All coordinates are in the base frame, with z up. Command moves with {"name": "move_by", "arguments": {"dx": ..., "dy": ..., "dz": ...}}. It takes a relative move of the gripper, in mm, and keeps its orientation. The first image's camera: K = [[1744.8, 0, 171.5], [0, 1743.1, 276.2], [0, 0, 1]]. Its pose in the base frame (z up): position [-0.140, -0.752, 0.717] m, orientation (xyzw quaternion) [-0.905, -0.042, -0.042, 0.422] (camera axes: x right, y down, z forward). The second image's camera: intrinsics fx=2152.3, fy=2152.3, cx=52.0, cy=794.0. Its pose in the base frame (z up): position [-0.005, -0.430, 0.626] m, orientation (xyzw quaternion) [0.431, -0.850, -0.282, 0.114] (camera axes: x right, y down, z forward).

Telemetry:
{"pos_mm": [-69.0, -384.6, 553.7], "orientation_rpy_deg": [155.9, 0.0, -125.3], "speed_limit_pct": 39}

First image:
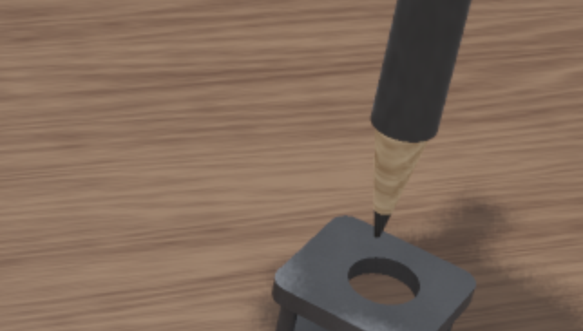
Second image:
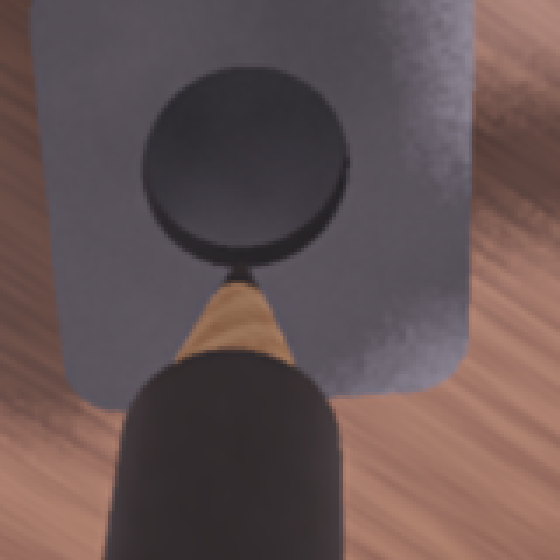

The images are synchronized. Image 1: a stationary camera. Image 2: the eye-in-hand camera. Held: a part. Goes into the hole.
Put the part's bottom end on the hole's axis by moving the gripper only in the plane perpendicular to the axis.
{"name": "move_by", "arguments": {"dx": 4.0, "dy": -3.5, "dz": 0.0}}
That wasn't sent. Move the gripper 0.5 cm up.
{"name": "move_by", "arguments": {"dx": 0.0, "dy": 0.0, "dz": 5.0}}
